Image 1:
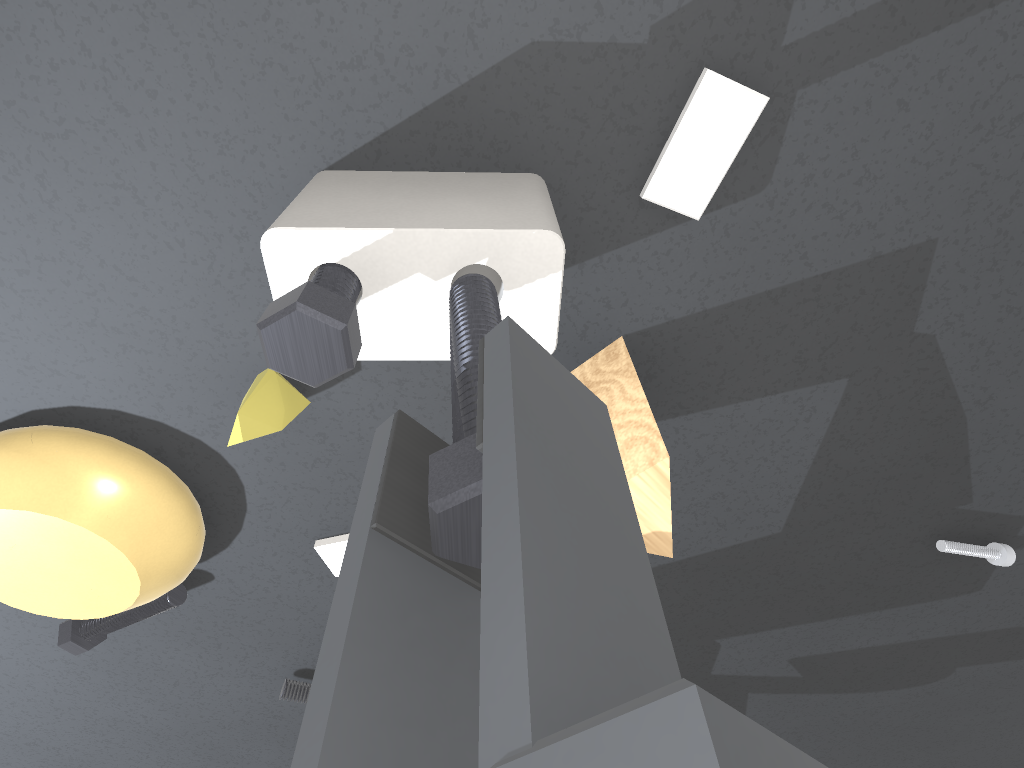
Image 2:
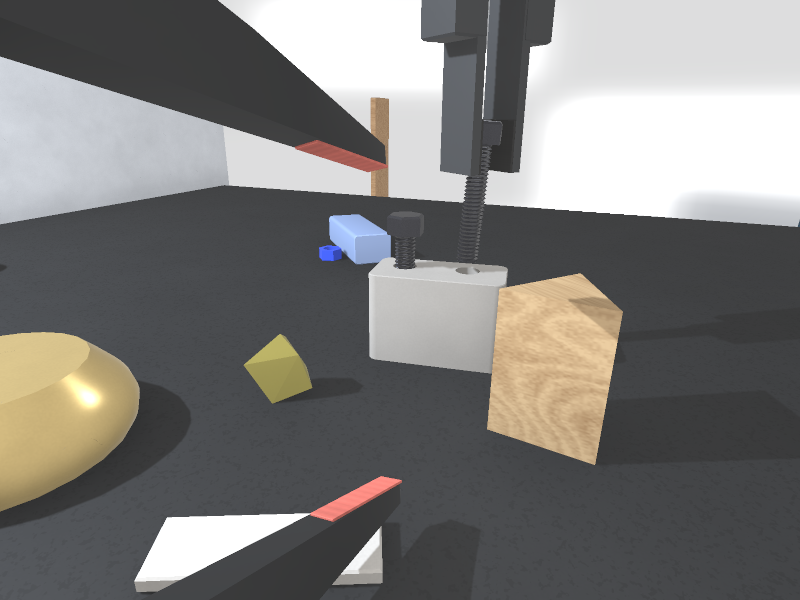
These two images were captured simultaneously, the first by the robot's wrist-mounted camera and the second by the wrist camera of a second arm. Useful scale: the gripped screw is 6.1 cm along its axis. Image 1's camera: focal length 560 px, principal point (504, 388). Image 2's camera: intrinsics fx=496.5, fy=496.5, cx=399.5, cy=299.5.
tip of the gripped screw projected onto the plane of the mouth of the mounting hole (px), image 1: (473, 284)
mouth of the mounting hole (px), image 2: (467, 270)
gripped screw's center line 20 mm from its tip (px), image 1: (478, 346)

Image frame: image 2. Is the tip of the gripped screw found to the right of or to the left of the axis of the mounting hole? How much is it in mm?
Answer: left, 1 mm

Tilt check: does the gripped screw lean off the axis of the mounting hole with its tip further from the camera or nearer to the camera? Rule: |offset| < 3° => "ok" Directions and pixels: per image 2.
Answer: ok
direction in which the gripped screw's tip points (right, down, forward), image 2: [-0.07, 0.93, 0.37]
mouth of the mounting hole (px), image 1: (477, 288)

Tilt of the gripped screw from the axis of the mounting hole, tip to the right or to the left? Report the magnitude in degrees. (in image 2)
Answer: left, 3°
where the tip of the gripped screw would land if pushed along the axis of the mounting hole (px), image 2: (466, 270)
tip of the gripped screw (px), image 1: (472, 294)
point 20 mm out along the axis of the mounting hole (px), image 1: (476, 336)
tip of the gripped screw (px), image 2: (466, 260)
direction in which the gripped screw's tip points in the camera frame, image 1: [-0.09, -0.59, 0.80]
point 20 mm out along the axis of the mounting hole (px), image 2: (470, 228)
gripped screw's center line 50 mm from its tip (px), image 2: (480, 148)

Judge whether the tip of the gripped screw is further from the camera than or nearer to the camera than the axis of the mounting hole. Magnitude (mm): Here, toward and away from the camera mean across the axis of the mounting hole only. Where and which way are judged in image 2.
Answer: further, 1 mm

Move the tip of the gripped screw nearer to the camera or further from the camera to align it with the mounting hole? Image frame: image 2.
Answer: nearer
